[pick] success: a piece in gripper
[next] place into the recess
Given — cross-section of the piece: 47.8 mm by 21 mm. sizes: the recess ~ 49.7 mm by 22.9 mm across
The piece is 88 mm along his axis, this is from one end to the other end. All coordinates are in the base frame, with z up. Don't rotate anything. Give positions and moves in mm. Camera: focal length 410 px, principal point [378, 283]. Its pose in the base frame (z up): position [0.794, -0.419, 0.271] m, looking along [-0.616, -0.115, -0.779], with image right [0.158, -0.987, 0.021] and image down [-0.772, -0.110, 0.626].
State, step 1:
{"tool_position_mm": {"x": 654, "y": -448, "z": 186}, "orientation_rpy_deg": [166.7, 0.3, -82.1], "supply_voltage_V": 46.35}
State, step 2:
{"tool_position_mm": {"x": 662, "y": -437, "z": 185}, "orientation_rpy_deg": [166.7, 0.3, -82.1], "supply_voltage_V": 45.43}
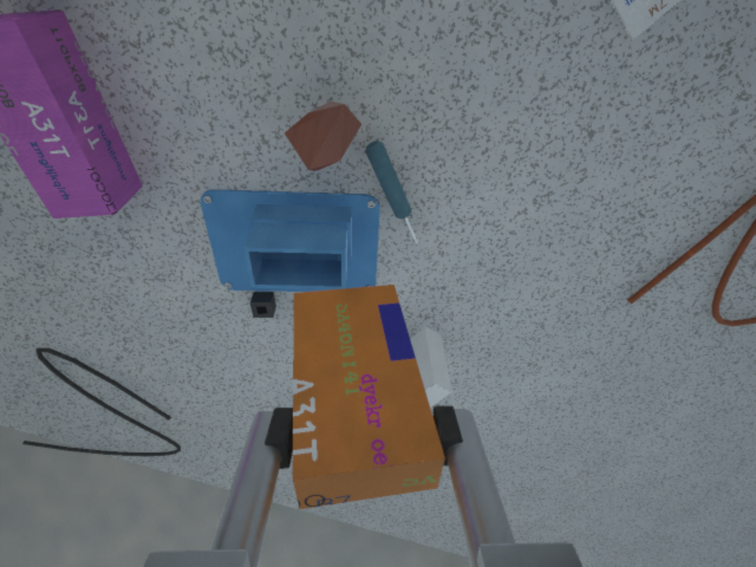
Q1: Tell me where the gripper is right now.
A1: {"x": 662, "y": -437, "z": 185}
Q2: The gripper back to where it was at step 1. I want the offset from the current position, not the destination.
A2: {"x": -8, "y": -11, "z": 1}
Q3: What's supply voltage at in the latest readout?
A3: 45.43 V
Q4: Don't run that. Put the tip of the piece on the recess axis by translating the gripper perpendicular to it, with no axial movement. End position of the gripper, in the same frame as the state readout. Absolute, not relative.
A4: {"x": 654, "y": -409, "z": 185}
